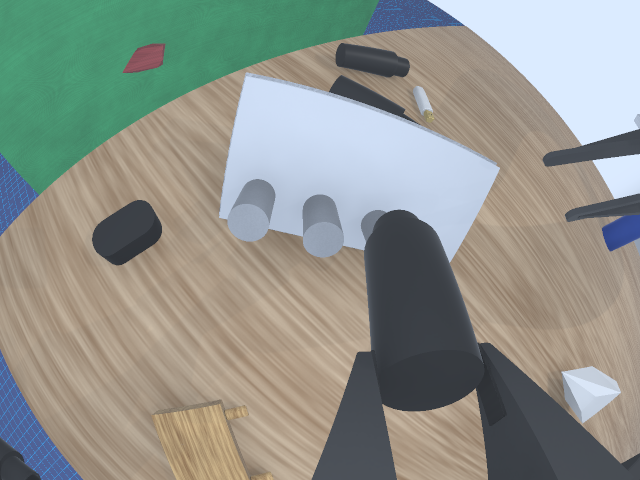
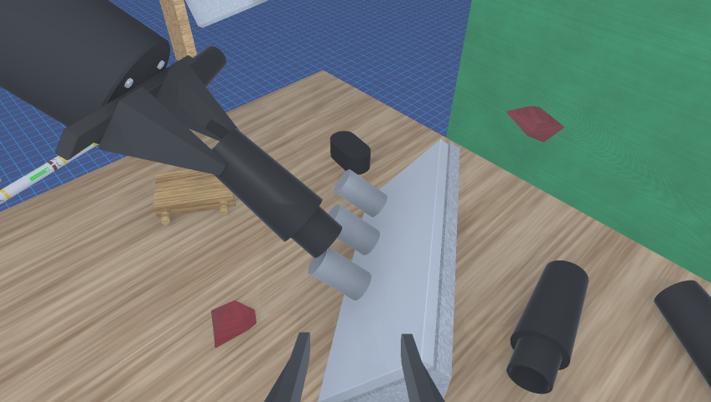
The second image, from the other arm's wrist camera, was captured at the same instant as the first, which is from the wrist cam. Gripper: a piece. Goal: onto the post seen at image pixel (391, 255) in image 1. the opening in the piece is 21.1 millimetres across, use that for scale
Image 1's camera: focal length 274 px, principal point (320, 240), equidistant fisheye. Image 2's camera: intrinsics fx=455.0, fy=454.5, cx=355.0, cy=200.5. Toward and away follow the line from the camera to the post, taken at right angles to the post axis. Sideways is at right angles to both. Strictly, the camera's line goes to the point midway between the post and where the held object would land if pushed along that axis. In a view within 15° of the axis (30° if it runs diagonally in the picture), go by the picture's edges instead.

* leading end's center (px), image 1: (397, 233)
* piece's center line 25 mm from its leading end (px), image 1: (405, 261)
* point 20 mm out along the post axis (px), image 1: (402, 280)
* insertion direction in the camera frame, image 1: [-0.06, -0.52, 0.85]
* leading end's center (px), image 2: (328, 242)
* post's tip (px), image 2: (317, 259)
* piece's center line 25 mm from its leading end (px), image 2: (296, 213)
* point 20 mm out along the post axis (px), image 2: (289, 242)
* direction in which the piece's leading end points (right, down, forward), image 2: [0.73, 0.67, 0.17]
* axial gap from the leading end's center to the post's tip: 2.7 mm
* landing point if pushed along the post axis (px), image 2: (332, 244)
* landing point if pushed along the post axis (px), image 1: (396, 230)
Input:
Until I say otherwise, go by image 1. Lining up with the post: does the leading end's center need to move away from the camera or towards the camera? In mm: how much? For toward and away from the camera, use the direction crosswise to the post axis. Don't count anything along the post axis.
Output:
12.3 mm away
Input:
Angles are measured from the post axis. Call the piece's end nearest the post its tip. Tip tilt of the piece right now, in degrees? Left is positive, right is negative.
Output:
-7°
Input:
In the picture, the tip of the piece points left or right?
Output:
right
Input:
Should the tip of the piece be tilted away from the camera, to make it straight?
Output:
No
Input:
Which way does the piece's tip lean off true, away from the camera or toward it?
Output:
Away
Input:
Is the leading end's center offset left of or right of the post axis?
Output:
right
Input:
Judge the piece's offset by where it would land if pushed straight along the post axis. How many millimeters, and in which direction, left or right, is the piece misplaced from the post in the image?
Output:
7.9 mm, right
